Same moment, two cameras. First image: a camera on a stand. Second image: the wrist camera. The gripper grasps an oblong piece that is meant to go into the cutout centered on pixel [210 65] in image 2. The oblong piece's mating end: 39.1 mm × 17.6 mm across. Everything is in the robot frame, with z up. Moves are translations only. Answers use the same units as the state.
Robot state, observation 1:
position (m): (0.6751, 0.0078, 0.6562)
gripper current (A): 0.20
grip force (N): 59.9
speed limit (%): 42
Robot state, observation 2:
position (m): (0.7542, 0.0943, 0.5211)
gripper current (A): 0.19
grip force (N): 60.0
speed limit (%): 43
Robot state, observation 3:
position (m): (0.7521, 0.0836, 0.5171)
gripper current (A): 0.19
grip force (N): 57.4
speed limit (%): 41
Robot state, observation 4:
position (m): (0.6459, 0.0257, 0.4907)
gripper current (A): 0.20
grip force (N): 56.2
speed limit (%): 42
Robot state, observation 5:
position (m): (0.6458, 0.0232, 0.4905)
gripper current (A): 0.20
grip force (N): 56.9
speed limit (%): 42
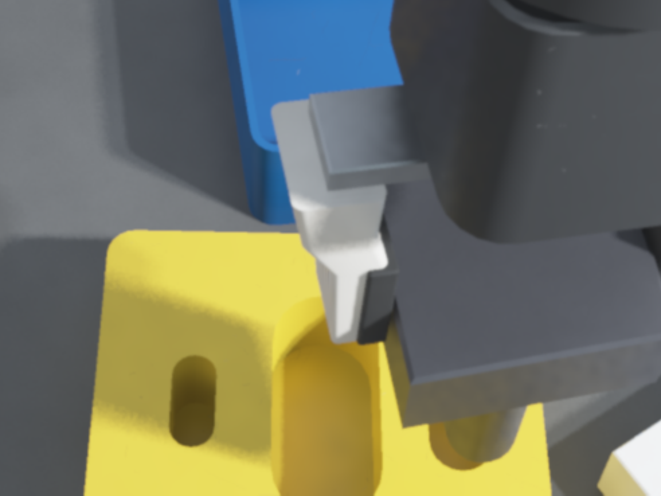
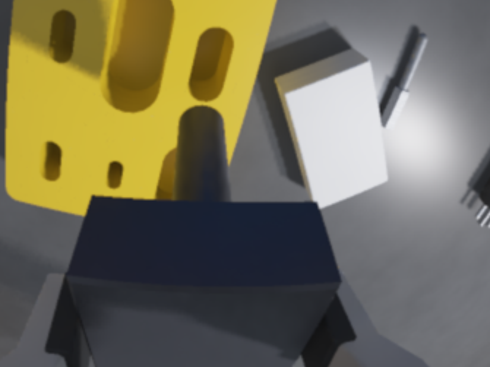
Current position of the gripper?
(0.6458, 0.0232, 0.4905)
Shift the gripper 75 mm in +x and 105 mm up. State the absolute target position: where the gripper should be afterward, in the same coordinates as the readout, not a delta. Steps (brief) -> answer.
Now at (0.6458, 0.0232, 0.4905)
Move by (0.0750, 0.0000, 0.1050)
x: 0.6458 + 0.0750 = 0.7208
y: 0.0232 + 0.0000 = 0.0232
z: 0.4905 + 0.1050 = 0.5955
Final answer: (0.7208, 0.0232, 0.5955)
